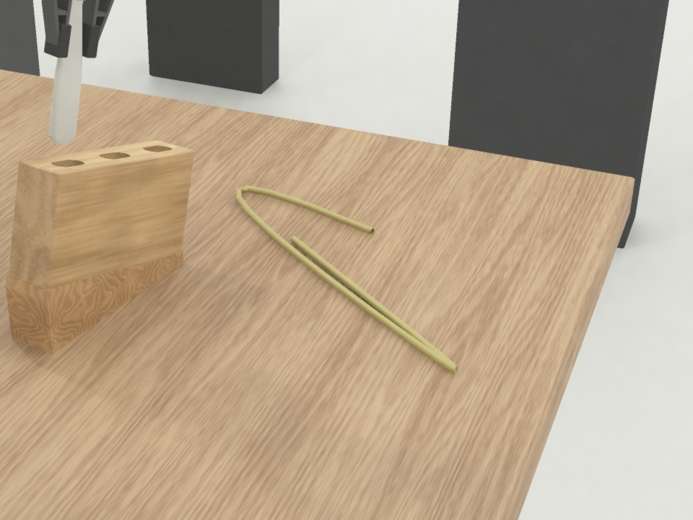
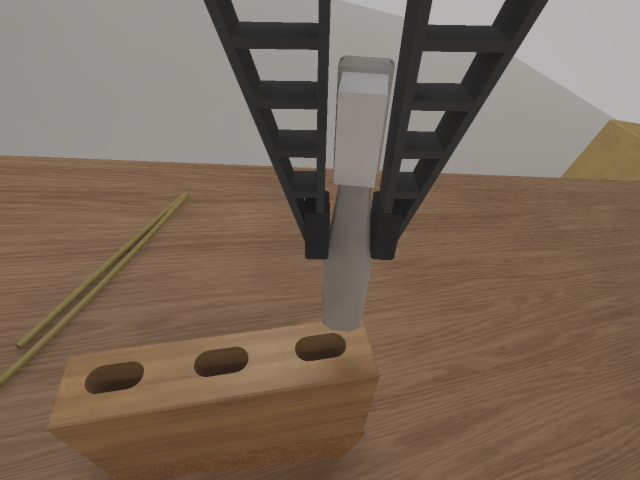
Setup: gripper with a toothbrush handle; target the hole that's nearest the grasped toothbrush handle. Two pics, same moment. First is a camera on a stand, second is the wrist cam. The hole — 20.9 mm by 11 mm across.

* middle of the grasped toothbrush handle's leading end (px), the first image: (61, 143)
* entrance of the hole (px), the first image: (68, 163)
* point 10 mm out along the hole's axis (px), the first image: (69, 144)
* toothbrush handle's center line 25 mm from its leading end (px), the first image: (66, 95)
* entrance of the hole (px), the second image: (320, 346)
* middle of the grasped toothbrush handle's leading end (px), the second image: (340, 327)
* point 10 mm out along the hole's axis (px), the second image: (321, 333)
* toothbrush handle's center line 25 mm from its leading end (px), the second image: (344, 288)
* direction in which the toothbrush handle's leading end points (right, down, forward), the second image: [-0.01, 0.70, 0.72]
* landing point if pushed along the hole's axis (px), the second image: (338, 342)
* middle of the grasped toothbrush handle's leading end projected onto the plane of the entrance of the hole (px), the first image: (59, 165)
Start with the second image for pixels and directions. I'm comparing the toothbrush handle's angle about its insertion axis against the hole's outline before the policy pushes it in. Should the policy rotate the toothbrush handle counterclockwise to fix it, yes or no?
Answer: Yes.
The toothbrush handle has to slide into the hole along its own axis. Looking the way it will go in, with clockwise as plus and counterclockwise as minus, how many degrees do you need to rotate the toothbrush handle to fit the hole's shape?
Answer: -18°
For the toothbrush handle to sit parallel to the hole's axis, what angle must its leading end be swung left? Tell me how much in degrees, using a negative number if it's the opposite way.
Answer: +1
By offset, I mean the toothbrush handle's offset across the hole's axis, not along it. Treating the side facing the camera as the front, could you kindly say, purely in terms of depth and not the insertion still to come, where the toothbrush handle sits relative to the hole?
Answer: Behind it
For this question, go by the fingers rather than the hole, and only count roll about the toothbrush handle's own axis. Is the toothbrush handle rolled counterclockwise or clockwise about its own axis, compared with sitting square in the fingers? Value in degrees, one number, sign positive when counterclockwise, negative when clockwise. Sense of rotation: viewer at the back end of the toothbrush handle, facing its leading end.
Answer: -8
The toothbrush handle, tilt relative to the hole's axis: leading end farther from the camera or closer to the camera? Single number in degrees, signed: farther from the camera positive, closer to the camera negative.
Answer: +1
